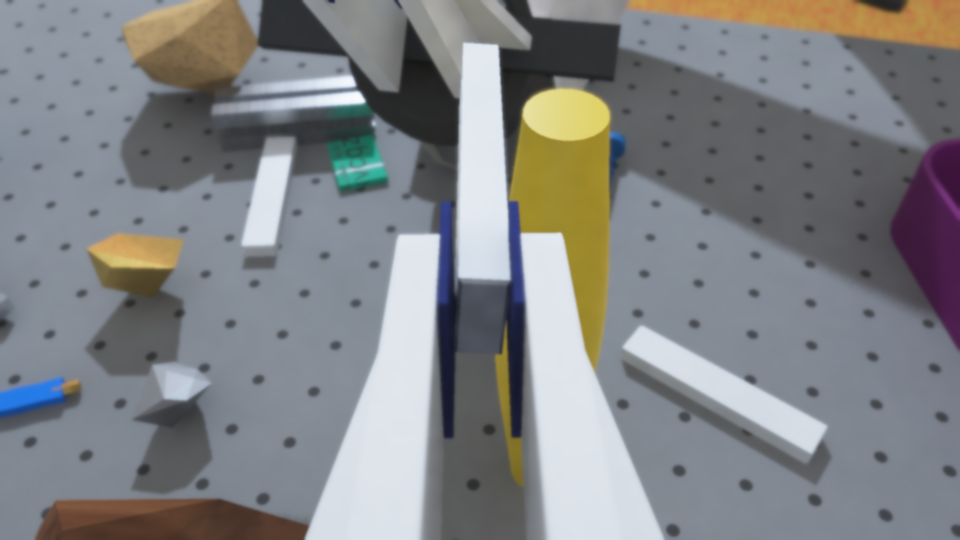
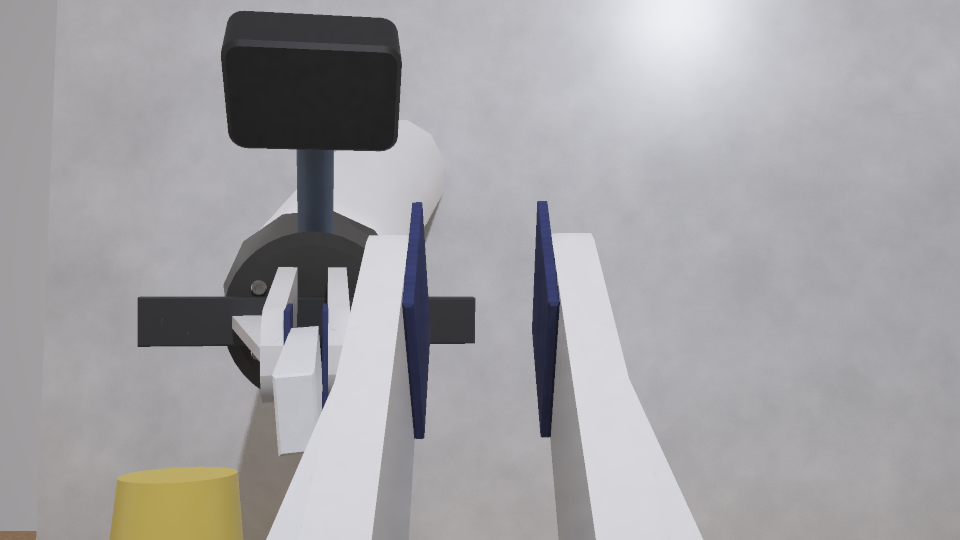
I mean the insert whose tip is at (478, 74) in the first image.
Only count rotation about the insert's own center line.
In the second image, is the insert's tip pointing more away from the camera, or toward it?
Toward
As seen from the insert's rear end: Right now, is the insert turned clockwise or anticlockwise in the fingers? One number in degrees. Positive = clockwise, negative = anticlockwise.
4.6
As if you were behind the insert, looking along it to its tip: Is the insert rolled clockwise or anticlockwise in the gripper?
Clockwise
